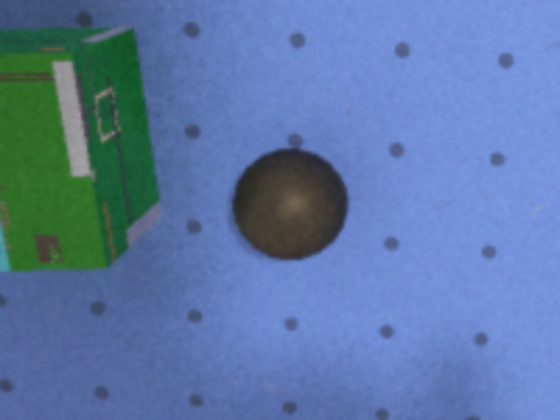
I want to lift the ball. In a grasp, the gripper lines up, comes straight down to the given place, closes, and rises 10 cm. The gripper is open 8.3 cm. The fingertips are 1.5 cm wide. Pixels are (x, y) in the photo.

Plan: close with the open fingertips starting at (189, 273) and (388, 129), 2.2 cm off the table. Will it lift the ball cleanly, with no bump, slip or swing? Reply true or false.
true
